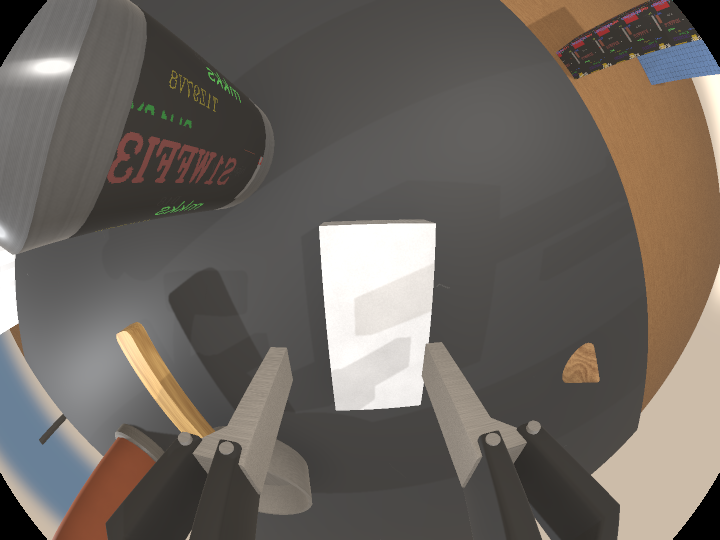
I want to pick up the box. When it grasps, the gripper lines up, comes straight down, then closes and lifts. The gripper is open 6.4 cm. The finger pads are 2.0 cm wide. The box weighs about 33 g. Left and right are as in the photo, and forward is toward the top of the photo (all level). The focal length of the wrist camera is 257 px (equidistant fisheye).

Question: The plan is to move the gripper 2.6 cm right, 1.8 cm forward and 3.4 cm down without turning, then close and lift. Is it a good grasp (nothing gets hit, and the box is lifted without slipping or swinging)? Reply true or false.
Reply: false

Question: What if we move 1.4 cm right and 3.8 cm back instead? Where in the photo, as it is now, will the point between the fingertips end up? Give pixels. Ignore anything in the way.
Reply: (382, 416)

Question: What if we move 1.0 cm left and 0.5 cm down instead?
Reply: (335, 358)

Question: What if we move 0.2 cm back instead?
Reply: (356, 367)

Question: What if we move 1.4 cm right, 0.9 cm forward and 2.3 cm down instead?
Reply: (382, 325)

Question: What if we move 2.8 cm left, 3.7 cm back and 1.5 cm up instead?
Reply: (302, 436)

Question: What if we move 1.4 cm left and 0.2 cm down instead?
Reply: (328, 362)
